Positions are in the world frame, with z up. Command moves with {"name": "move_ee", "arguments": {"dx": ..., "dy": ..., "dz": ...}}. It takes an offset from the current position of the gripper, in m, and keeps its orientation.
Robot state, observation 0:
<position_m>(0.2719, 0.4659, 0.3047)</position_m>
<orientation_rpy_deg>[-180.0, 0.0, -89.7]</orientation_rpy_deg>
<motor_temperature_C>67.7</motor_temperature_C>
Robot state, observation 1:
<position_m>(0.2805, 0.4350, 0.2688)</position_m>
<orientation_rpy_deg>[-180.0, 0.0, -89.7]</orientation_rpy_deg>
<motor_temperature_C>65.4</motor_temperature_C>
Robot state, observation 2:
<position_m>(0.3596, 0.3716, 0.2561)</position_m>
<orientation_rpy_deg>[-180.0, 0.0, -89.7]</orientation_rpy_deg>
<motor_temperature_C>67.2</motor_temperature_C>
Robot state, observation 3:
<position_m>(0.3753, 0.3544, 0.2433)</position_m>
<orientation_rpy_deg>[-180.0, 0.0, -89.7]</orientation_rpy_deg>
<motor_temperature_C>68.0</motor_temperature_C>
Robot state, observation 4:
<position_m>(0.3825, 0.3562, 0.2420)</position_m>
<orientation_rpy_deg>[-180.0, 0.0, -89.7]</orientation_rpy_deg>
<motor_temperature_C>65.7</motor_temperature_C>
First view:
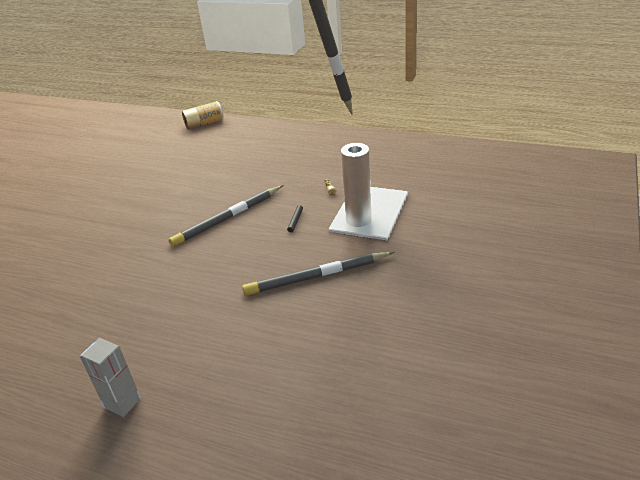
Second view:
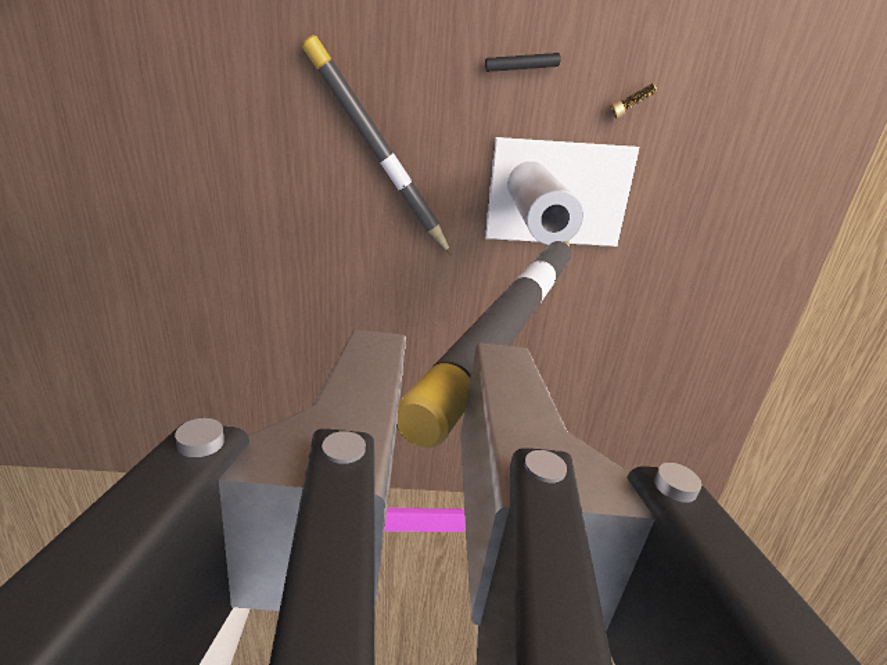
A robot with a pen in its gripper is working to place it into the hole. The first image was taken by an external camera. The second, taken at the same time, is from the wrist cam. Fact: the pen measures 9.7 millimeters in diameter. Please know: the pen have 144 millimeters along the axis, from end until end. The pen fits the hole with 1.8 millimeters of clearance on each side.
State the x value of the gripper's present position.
0.3825 m
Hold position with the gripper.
{"name": "move_ee", "arguments": {"dx": 0.0000, "dy": 0.0000, "dz": 0.0000}}
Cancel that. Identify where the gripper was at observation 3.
(0.3753, 0.3544, 0.2433)
